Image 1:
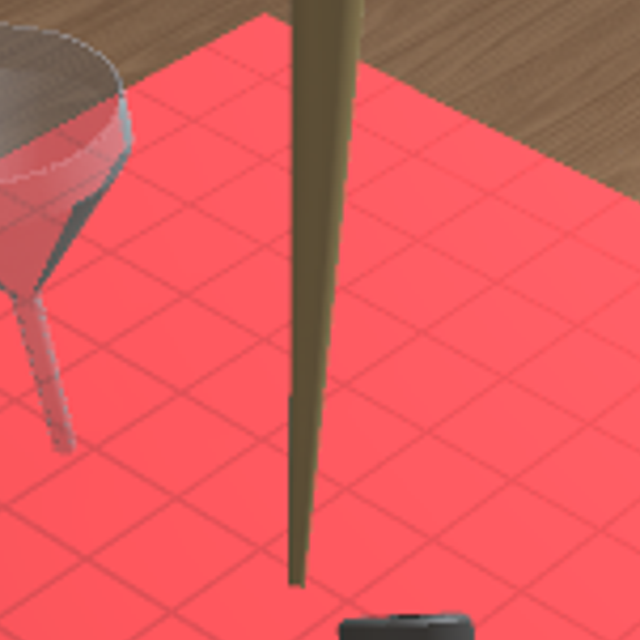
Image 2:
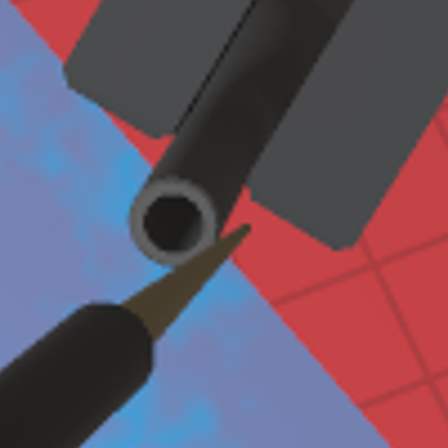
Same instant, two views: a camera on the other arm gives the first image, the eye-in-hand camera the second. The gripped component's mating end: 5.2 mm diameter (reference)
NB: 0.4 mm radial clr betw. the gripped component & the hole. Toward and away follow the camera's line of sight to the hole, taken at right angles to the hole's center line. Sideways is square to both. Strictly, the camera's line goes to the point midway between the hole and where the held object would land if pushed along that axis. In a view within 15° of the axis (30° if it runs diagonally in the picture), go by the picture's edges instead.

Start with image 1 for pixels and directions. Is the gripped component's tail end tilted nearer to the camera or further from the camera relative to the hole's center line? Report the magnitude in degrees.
1 deg further
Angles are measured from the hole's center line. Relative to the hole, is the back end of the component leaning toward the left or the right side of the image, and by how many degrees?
Toward the right side, 8 degrees
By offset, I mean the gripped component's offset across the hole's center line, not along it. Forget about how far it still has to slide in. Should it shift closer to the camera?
No
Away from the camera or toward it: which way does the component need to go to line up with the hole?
away
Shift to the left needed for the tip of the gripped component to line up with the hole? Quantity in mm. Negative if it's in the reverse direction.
-7.0
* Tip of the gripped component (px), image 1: (296, 587)
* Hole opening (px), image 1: (405, 616)
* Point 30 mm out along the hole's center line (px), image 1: (367, 159)
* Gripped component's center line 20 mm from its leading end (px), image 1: (312, 279)
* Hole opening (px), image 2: (173, 224)
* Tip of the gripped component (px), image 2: (246, 228)
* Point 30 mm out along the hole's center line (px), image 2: (122, 314)
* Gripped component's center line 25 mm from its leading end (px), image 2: (172, 292)
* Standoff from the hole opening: 2.4 mm
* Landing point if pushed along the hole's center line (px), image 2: (249, 221)
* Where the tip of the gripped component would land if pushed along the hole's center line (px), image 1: (300, 623)
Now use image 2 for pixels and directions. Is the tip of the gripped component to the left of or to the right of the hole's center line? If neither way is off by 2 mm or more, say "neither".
Right
